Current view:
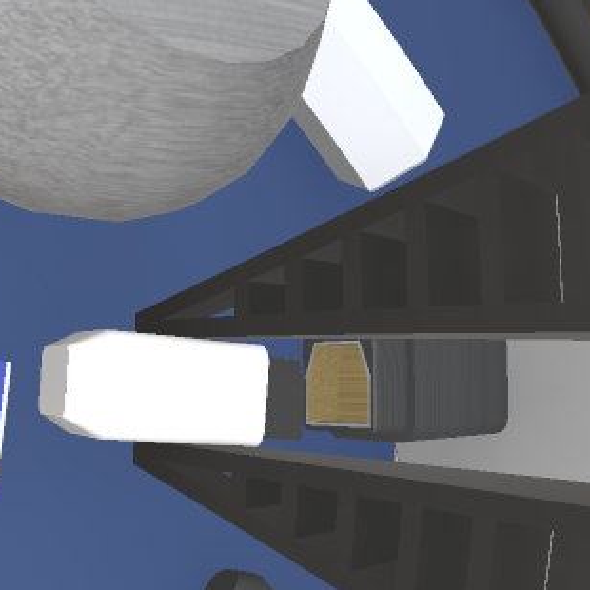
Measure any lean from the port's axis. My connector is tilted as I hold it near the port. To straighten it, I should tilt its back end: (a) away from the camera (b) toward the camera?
b
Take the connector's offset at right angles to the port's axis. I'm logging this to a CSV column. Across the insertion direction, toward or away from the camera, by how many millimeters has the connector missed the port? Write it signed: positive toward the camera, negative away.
-2
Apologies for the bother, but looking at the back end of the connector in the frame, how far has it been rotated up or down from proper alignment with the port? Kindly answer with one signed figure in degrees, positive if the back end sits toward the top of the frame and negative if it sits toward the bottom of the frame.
+5°
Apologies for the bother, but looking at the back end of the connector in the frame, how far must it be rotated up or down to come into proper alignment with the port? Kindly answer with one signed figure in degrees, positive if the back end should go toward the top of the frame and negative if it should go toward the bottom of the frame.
-5°
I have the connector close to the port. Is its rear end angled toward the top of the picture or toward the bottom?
Top
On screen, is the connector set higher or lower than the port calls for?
lower
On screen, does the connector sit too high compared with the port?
No
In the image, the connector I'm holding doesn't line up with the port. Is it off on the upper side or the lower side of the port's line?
lower
